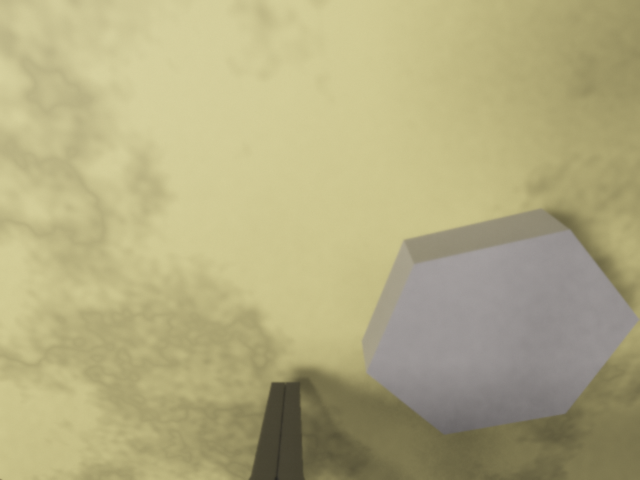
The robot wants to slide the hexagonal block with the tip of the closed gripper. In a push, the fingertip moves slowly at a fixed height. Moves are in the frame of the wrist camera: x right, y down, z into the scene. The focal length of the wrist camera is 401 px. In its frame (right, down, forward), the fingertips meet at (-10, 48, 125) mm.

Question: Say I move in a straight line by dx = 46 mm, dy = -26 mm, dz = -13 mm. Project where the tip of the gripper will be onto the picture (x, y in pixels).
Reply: (446, 320)

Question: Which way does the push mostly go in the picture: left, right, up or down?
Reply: right

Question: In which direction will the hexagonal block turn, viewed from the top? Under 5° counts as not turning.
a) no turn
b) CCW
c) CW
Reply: c
